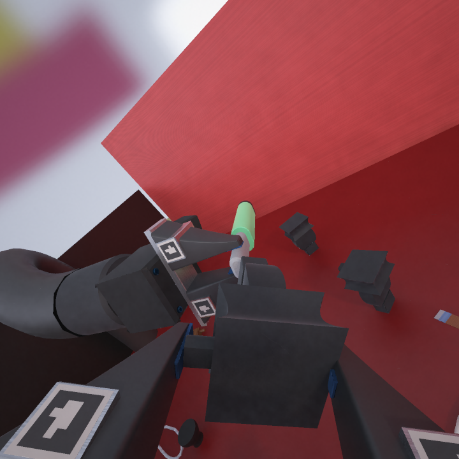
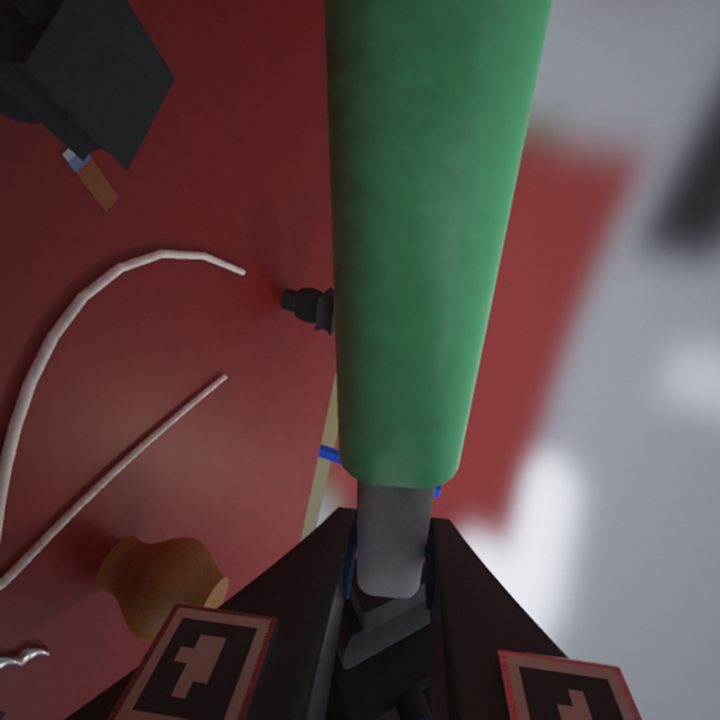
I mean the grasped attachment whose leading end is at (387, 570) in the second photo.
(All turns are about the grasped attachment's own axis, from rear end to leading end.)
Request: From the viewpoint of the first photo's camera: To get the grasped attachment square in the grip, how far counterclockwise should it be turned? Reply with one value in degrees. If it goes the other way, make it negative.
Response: 6
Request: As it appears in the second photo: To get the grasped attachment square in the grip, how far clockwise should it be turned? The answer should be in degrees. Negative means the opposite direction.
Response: 6
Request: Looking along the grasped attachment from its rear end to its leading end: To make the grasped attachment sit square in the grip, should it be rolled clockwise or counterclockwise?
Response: counterclockwise
